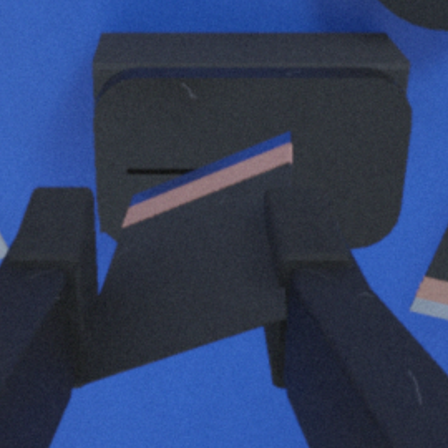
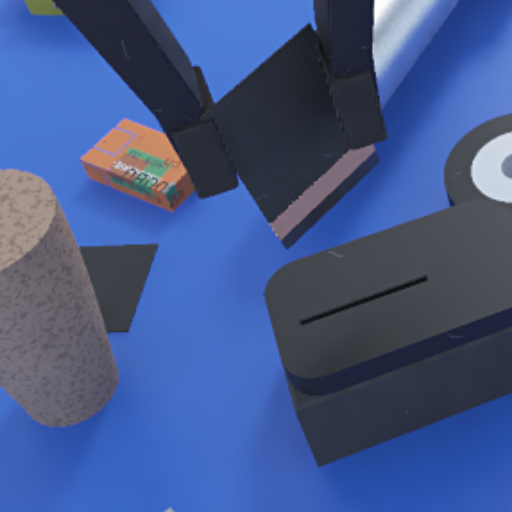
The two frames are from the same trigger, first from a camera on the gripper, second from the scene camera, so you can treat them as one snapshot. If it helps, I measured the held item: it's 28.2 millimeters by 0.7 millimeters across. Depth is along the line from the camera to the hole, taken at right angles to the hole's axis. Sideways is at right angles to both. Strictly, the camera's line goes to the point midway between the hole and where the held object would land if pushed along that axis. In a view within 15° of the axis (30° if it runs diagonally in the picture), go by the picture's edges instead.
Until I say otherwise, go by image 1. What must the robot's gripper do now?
Tilt the held item's rear end 8° right and 4° towards the camera, pivoting on its tip. Roll it 28° clockwise, as seen from its rear end. Move the held item 1.1 mm left and 10.6 mm away from the camera. Then guide it straight in.

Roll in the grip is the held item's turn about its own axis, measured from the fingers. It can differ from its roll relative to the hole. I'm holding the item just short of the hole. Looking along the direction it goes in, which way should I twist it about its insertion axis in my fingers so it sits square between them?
Clockwise

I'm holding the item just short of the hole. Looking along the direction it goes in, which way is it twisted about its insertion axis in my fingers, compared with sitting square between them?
Counterclockwise

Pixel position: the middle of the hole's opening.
[204, 172]

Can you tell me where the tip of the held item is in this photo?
[210, 166]

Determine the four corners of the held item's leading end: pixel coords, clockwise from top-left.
[135, 194], [287, 132], [289, 136], [137, 197]

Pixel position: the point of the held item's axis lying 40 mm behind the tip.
[177, 321]

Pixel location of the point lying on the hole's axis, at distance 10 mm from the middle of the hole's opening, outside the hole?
[205, 195]

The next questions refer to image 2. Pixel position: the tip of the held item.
[334, 204]

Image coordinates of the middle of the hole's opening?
[364, 299]

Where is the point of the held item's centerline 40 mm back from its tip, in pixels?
[268, 88]

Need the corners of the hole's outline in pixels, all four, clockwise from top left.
[300, 320], [425, 276], [426, 279], [301, 324]

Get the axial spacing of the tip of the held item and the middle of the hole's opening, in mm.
21.4 mm

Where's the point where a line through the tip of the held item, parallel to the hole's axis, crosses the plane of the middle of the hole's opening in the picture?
[354, 266]

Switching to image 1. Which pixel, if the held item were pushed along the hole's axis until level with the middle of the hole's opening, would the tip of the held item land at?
[206, 119]

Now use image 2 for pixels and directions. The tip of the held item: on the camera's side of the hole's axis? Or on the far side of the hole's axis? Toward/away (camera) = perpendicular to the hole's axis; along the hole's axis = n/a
far side
